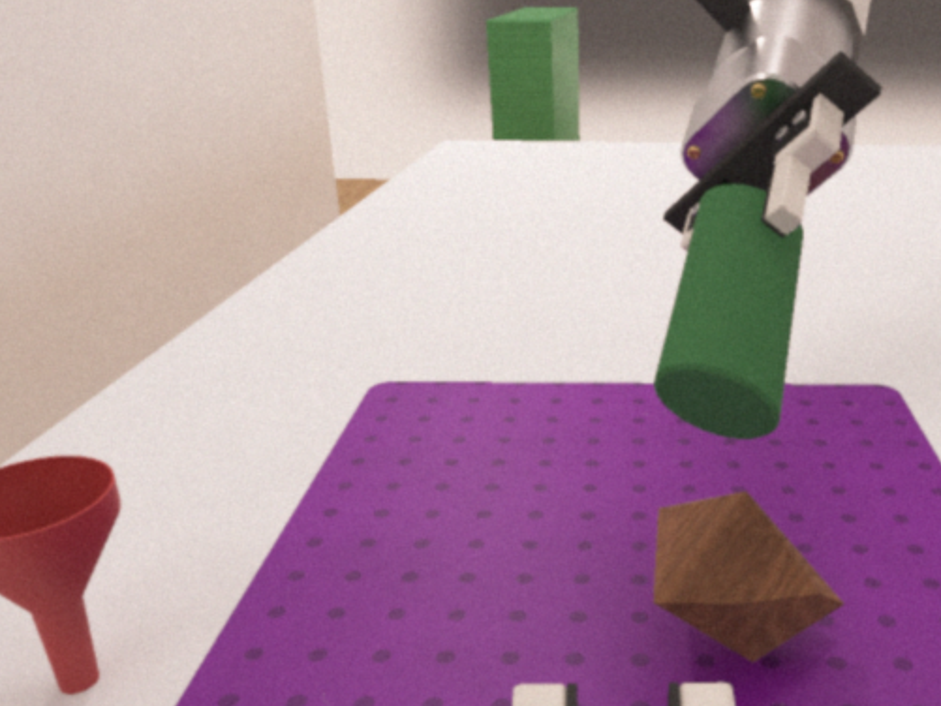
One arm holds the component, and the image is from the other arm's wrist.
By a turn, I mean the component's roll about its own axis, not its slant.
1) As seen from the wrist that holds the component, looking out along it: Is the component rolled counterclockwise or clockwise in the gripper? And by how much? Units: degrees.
11.1° clockwise
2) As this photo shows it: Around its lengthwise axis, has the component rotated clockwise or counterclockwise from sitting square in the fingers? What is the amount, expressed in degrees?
11.1° counterclockwise
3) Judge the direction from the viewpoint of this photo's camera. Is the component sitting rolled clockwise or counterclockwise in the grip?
counterclockwise
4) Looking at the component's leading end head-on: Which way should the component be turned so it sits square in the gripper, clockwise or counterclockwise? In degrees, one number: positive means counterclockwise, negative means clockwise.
-11.1
